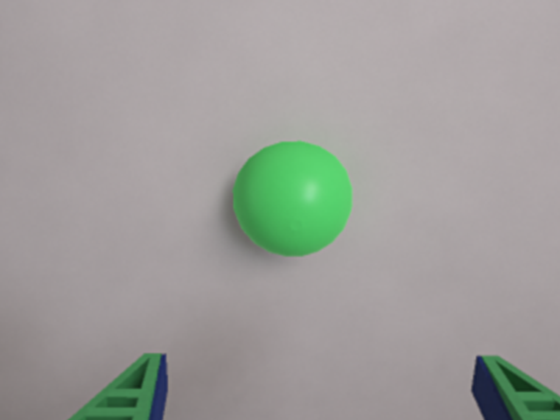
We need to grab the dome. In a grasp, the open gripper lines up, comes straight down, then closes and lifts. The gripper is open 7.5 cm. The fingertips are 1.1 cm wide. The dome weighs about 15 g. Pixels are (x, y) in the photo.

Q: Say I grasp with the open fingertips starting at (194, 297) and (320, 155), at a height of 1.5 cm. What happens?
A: It slips out of the fingers as they lift.
